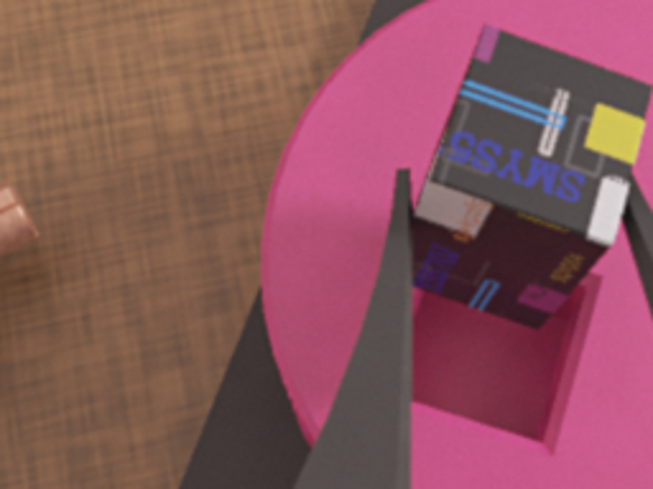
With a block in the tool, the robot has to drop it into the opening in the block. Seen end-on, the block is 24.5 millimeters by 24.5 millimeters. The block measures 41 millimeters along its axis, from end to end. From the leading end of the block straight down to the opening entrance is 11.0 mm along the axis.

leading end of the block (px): (485, 235)
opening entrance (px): (487, 334)
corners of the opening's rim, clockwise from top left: (433, 234), (589, 283), (544, 441), (380, 388)
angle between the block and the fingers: 47 degrees
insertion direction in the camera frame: [-0.09, 0.41, 0.91]
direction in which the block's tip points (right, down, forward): [-0.21, 0.42, 0.89]
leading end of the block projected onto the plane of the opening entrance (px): (480, 256)
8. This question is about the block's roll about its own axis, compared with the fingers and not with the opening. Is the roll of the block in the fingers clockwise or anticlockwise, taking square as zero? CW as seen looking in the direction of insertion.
clockwise
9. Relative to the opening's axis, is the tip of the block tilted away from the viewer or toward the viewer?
toward
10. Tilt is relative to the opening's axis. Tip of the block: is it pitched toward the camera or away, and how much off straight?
Toward, 3°
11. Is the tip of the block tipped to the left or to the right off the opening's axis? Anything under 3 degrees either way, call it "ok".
left
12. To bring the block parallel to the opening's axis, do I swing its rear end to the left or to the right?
left
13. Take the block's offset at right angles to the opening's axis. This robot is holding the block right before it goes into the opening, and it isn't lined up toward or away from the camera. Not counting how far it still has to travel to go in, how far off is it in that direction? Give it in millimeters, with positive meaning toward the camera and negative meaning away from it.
-12.6 mm
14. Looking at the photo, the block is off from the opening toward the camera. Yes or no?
No
